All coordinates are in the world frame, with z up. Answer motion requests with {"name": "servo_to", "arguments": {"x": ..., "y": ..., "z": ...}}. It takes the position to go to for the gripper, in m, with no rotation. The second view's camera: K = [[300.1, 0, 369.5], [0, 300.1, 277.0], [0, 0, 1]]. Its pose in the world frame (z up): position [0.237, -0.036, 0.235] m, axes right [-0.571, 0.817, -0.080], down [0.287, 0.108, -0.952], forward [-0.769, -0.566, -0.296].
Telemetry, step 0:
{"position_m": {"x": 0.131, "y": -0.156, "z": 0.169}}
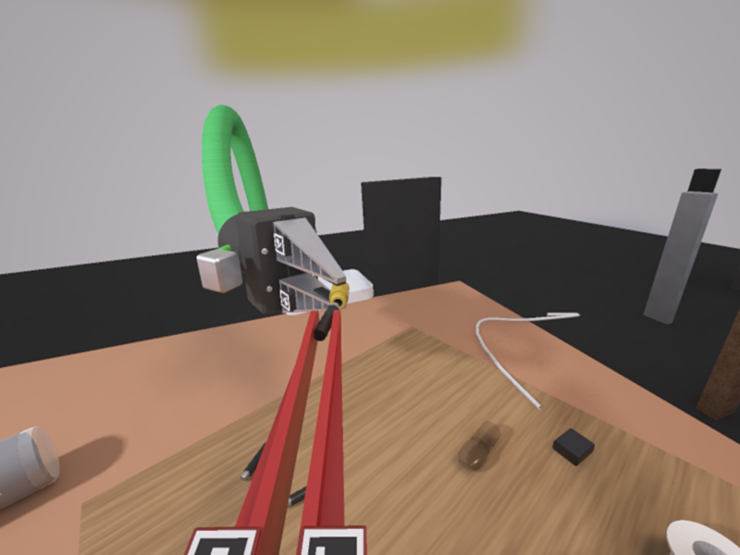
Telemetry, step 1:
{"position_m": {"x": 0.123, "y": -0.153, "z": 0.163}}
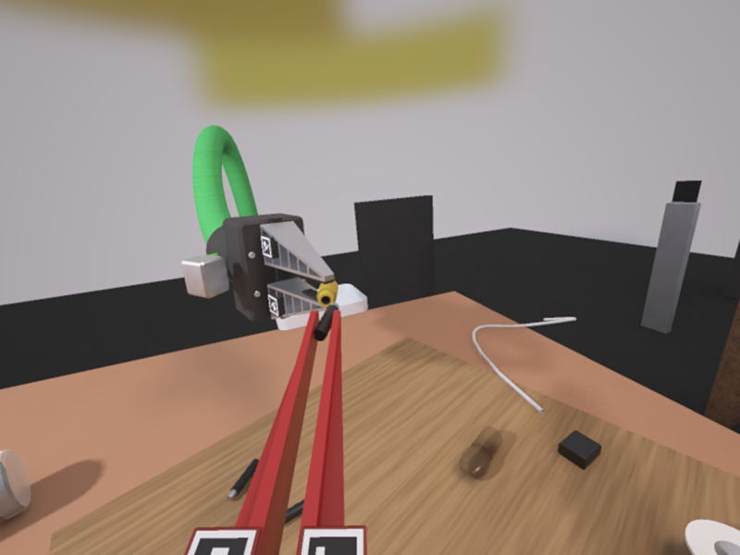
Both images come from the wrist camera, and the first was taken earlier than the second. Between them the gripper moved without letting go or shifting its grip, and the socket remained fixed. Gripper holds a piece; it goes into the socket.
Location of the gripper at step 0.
{"x": 0.131, "y": -0.156, "z": 0.169}

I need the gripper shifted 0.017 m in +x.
{"name": "servo_to", "arguments": {"x": 0.140, "y": -0.153, "z": 0.163}}
